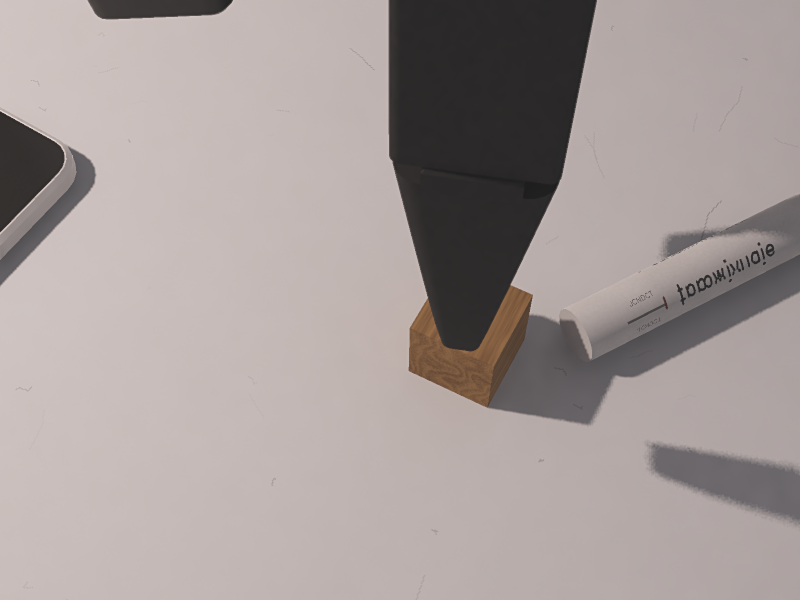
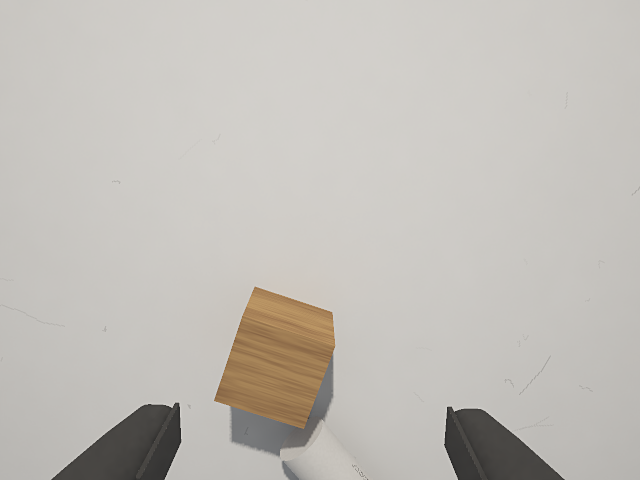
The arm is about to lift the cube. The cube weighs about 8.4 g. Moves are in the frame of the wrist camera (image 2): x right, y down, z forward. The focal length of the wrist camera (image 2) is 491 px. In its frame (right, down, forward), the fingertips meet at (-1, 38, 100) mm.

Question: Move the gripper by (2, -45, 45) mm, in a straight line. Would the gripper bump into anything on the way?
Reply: Yes

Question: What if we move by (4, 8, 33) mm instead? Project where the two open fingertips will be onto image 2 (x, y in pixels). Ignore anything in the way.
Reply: (228, 406) and (427, 409)
